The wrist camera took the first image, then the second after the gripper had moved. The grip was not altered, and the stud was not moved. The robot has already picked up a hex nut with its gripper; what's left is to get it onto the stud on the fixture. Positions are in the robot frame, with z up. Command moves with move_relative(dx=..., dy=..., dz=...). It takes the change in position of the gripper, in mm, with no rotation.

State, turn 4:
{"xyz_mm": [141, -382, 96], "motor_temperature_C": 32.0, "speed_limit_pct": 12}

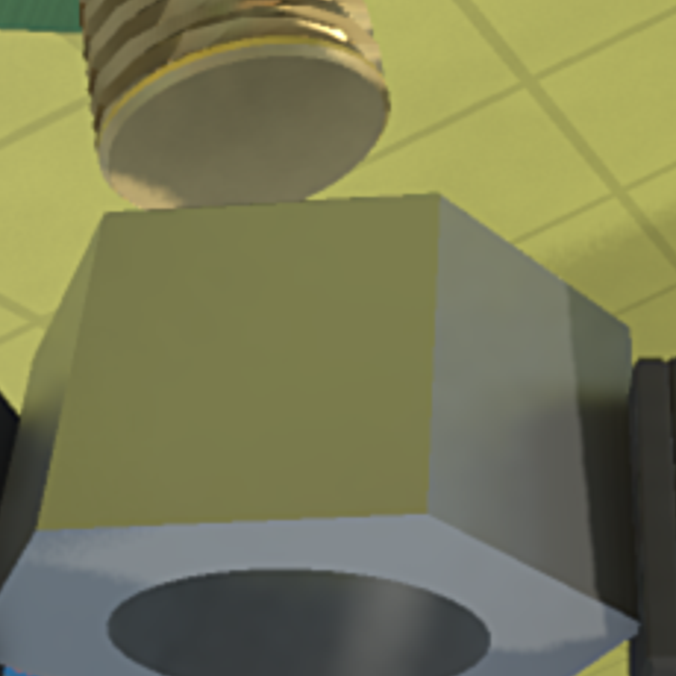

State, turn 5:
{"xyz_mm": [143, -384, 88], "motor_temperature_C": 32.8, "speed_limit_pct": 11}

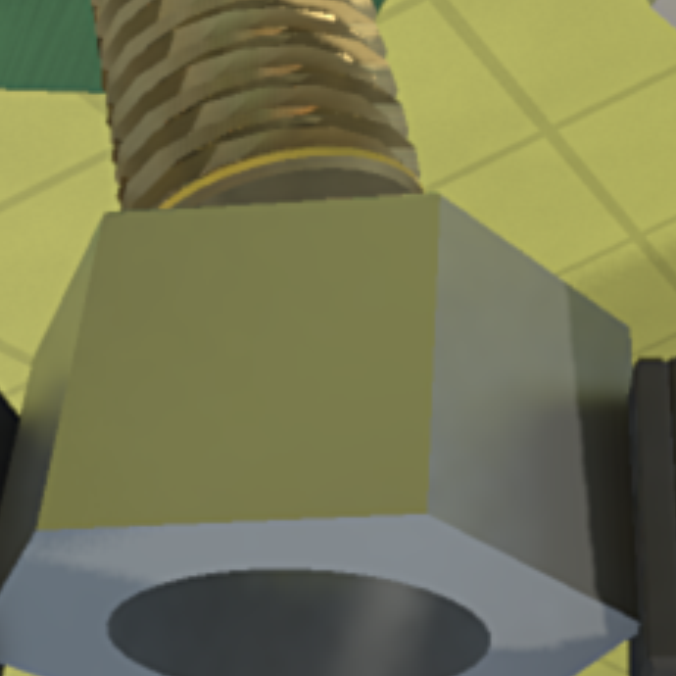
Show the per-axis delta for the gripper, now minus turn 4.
[2, -2, -8]
